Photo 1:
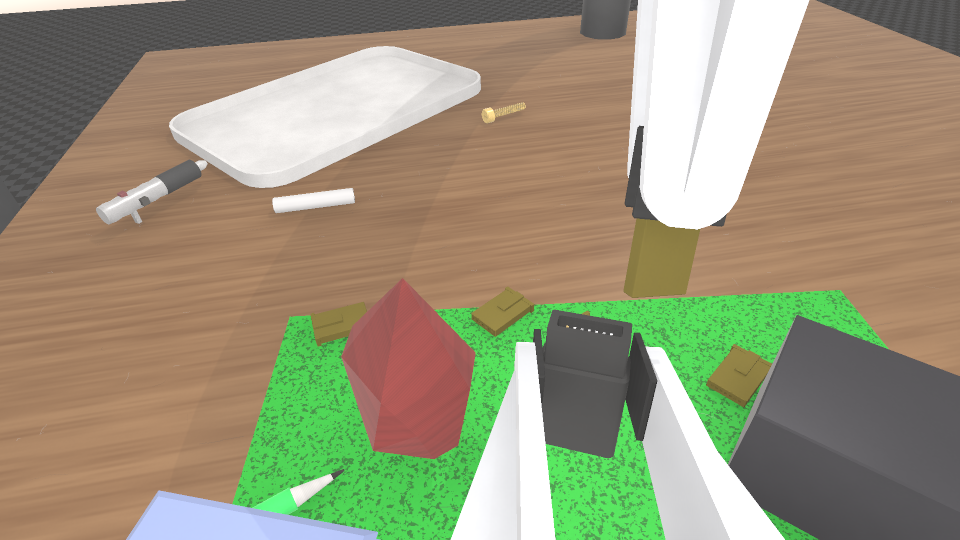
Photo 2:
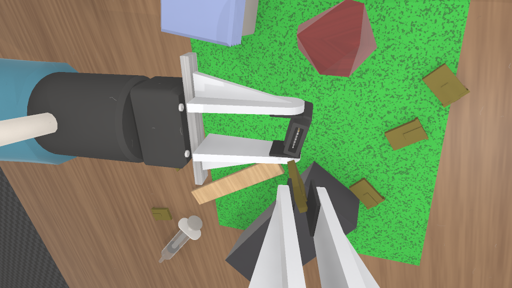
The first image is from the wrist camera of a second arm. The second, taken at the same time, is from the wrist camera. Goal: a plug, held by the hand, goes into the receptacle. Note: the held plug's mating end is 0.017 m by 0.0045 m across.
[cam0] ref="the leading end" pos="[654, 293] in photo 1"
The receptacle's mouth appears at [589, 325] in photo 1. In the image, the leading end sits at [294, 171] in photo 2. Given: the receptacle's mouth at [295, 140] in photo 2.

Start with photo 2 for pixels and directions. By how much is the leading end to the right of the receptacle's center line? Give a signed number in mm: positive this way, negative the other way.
2.9

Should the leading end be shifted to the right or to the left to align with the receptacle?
Left

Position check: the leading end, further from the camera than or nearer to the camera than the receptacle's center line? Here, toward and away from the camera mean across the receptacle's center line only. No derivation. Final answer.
Further

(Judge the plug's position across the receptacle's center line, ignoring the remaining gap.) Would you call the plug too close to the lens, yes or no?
No

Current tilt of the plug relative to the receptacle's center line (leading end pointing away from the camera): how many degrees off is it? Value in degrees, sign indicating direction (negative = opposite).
-2

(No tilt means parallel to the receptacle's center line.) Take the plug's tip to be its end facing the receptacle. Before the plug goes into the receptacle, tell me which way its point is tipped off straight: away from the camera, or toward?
Toward

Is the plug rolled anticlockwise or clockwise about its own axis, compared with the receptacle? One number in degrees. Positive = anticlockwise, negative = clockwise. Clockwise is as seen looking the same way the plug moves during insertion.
34

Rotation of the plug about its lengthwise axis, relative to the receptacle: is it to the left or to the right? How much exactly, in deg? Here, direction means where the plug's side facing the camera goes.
34 degrees left

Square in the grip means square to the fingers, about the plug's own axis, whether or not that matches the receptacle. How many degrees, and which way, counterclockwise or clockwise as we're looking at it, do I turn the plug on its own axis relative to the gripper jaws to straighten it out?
24 degrees clockwise

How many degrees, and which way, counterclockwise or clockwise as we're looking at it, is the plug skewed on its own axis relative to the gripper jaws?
24 degrees counterclockwise

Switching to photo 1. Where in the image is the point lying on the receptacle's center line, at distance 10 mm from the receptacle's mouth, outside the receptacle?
[594, 295]

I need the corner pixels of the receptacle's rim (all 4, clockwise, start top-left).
[559, 315], [623, 326], [622, 337], [556, 325]

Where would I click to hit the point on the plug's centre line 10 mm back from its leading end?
[661, 257]

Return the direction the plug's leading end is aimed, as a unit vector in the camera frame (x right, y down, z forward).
[-0.07, 0.94, 0.34]

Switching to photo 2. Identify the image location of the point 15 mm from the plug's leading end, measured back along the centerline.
[297, 186]

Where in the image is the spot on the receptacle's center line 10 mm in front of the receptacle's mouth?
[294, 147]

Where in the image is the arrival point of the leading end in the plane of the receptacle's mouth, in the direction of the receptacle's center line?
[296, 162]

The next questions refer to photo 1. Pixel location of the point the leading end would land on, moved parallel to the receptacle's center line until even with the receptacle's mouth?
[647, 325]

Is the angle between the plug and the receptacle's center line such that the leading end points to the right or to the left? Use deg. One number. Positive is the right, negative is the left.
0

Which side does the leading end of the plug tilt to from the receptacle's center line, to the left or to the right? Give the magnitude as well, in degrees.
0 degrees
